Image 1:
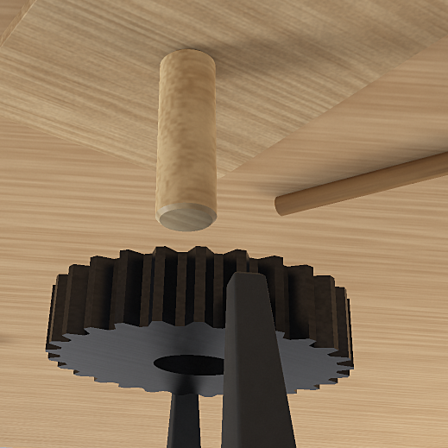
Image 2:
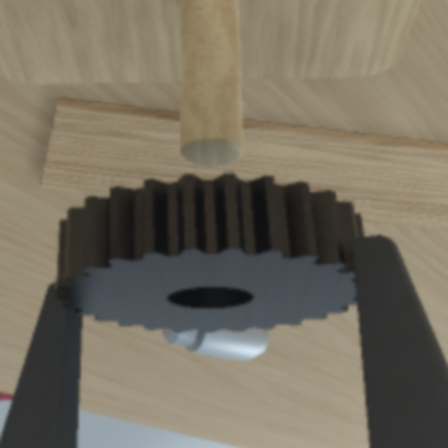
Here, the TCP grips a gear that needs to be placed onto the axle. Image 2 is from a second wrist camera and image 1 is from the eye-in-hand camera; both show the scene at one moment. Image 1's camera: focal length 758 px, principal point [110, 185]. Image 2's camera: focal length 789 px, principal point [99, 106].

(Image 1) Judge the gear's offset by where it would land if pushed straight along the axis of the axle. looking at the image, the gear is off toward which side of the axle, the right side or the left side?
the right side
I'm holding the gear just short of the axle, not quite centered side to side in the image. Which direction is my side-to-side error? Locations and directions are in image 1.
Rightward.
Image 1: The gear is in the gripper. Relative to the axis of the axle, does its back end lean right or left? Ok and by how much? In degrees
left, 1°
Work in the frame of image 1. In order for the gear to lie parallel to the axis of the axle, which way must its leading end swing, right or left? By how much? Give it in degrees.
left, 1°
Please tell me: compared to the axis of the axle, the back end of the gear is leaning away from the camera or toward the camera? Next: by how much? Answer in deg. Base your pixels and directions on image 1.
away, 2°
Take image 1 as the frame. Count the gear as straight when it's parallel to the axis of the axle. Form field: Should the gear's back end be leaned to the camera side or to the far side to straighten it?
The back end should be leaned 2° to the camera side.
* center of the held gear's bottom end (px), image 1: [197, 301]
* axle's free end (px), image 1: [185, 220]
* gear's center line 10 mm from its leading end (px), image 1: [195, 360]
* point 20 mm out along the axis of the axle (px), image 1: [184, 330]
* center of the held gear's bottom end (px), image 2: [206, 232]
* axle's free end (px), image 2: [211, 155]
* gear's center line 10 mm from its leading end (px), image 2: [209, 293]
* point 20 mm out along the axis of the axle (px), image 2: [213, 267]
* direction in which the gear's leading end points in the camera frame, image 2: [0.02, -0.88, 0.48]
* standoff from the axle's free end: 1.48 cm
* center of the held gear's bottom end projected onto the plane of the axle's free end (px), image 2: [206, 150]
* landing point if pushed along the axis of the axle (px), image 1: [197, 221]
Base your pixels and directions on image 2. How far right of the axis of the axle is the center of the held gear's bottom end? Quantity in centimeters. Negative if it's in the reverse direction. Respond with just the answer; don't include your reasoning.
-0.09
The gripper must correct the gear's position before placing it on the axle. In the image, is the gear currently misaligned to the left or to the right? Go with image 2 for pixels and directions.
To the left
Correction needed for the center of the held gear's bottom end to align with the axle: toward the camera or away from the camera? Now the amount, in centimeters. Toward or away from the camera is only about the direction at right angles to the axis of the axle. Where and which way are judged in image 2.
away, 0.19 cm
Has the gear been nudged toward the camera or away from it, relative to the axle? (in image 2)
Toward it
